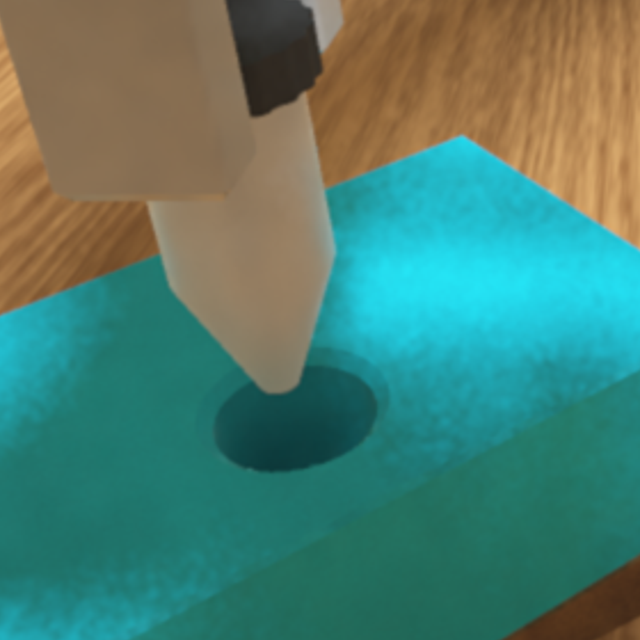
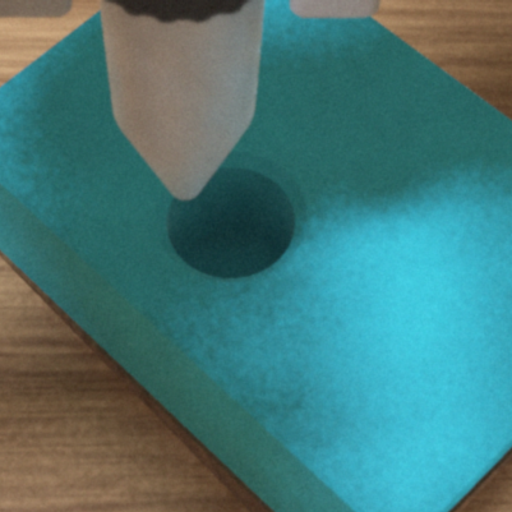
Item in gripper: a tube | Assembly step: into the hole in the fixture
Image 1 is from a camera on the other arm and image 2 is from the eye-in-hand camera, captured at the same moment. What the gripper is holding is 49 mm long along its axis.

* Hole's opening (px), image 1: [293, 405]
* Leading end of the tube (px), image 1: [279, 381]
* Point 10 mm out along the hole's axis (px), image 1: [281, 349]
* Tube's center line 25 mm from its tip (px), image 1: [242, 217]
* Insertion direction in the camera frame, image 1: [0.05, 0.82, 0.57]
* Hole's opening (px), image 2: [230, 214]
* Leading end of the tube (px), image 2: [185, 187]
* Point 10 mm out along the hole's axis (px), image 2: [231, 178]
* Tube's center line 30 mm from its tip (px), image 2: [182, 33]
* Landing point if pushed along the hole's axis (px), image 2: [187, 226]
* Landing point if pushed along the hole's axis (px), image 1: [292, 443]
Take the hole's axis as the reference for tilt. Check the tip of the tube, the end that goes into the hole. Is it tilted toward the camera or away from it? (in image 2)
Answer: Toward the camera
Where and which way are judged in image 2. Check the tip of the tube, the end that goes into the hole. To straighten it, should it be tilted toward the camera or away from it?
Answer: Away from it
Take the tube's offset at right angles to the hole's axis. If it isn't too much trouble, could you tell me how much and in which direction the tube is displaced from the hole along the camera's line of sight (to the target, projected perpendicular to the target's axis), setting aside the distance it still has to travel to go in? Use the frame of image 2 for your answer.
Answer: 2.1 mm toward the camera
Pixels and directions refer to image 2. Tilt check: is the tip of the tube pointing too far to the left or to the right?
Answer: left
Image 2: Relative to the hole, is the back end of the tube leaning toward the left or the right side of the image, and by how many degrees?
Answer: Toward the right side, 1.8 degrees
